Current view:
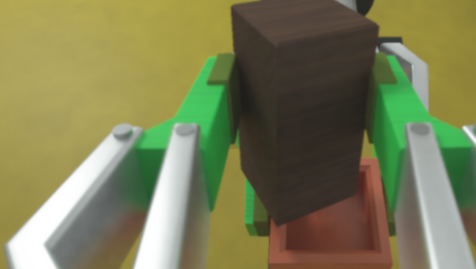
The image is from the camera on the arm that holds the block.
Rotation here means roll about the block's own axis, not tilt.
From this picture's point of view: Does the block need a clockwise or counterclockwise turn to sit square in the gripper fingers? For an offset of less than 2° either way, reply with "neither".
Clockwise

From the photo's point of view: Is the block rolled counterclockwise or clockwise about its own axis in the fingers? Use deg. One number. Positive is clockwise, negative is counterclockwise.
-29

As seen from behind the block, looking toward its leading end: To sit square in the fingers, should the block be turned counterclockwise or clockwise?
Clockwise

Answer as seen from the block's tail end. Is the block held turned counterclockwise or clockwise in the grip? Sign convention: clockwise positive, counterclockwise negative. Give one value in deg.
-29
